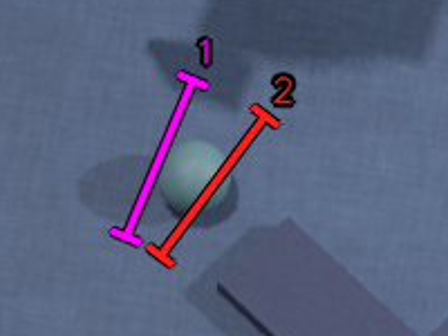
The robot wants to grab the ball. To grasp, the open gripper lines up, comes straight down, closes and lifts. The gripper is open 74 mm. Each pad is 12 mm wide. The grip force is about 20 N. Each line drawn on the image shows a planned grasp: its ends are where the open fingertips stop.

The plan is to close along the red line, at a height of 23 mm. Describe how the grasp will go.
It slips out of the fingers as they lift.
